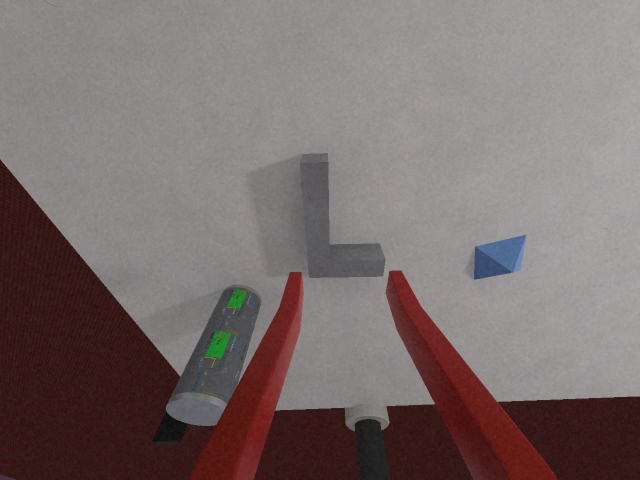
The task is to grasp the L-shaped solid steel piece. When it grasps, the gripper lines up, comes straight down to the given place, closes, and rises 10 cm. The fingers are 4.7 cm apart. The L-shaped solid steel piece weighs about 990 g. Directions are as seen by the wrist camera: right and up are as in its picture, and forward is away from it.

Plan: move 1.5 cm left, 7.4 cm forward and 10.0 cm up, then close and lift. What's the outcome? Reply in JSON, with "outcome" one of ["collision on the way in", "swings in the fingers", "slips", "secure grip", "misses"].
{"outcome": "swings in the fingers"}
